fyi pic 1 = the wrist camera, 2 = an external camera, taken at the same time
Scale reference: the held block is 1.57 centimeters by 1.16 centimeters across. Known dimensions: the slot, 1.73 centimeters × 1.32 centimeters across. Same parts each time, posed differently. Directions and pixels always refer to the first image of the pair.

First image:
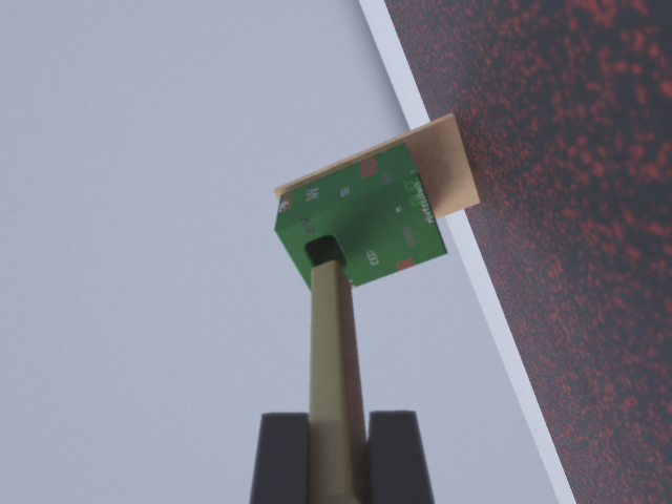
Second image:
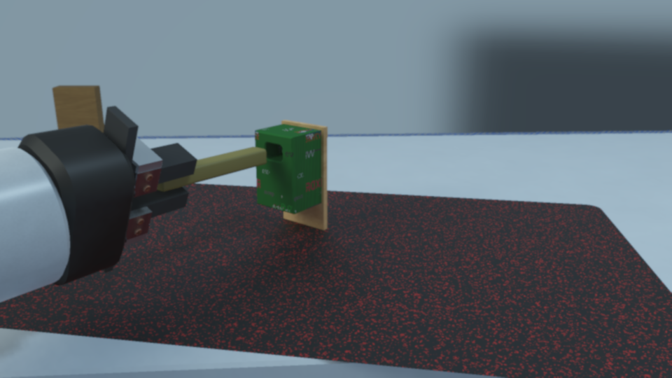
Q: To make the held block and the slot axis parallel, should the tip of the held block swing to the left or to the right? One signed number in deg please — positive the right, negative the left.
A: 1
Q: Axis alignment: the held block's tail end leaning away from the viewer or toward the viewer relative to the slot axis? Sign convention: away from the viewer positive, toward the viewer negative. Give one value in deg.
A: 2
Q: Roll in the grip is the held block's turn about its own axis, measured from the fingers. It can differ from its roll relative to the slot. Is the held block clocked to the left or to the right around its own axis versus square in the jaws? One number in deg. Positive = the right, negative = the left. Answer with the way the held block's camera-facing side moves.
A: -24
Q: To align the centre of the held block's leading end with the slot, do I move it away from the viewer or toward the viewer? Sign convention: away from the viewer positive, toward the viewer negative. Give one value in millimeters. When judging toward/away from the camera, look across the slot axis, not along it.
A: -3
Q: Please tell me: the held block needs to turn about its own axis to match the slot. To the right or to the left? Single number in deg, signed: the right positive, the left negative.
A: 0
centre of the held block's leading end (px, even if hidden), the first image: (331, 278)
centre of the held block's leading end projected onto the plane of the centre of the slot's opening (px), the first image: (331, 262)
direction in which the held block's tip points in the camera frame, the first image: [-0.03, -0.55, 0.83]
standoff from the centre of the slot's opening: 11 mm

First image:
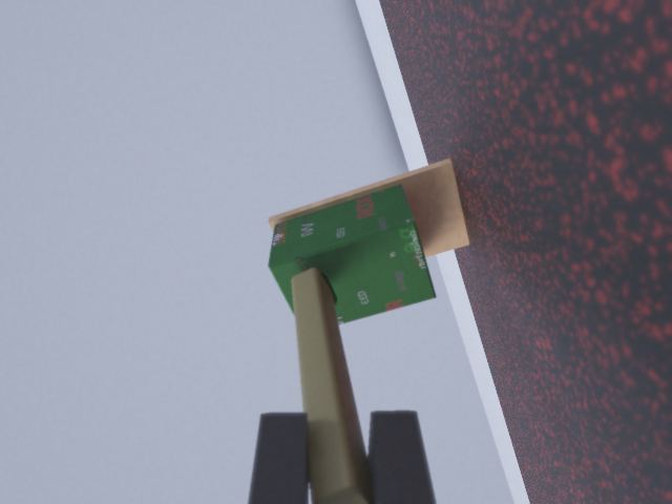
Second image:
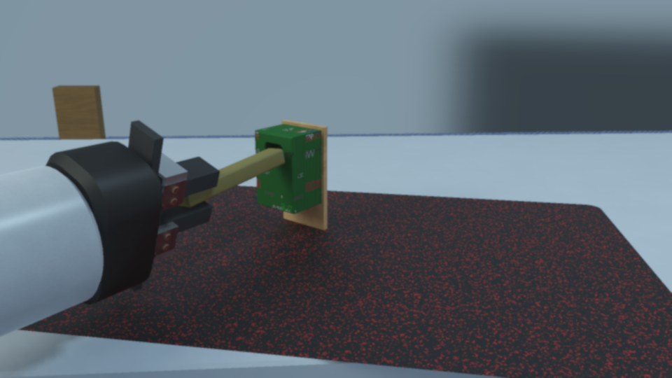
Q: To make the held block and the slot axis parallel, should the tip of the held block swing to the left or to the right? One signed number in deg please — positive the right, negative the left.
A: 6
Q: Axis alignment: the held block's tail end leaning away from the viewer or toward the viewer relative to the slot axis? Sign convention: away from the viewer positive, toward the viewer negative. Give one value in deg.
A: -2
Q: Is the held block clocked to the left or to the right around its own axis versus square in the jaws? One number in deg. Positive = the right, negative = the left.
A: -26
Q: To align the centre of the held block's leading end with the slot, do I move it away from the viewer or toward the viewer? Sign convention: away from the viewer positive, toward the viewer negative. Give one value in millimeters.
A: 8
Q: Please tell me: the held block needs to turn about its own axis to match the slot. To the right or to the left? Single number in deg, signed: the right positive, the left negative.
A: 6
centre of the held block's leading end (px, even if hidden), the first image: (311, 286)
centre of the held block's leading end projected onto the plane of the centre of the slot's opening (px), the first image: (311, 278)
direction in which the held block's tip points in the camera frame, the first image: [-0.13, -0.51, 0.85]
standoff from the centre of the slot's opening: 5 mm
